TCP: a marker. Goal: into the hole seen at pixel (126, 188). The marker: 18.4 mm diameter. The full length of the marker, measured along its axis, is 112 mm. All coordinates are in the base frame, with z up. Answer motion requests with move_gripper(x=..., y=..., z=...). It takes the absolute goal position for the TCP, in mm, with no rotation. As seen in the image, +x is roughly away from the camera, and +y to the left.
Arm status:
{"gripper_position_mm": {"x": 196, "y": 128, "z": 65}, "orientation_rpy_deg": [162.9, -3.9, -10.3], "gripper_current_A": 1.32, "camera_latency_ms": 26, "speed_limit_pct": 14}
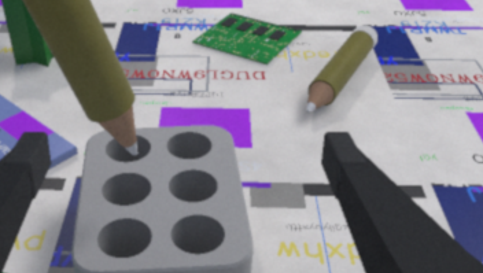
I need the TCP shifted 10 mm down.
move_gripper(x=196, y=128, z=55)
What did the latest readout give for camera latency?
26 ms
